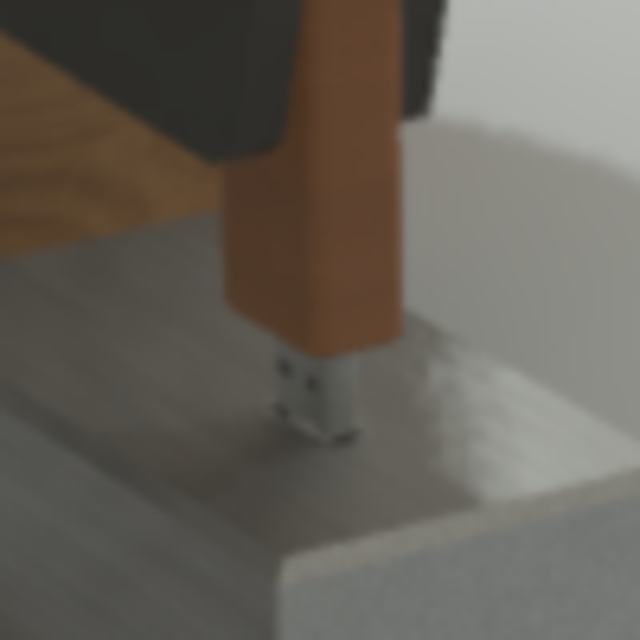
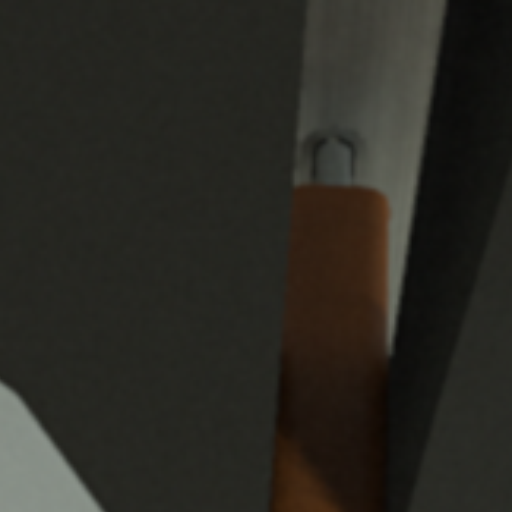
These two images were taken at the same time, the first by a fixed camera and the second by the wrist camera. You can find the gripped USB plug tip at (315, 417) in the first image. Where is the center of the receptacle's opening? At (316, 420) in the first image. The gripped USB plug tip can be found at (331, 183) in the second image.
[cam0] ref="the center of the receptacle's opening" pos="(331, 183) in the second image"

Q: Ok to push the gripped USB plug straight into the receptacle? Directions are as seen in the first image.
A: Yes. It's lined up and straight, so slide it straight in.
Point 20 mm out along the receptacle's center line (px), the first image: (311, 144)
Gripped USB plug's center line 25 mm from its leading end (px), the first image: (308, 71)
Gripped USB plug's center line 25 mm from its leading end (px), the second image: (325, 444)
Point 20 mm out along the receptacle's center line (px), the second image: (326, 388)
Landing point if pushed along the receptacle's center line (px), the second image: (331, 182)
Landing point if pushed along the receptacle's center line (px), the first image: (315, 419)
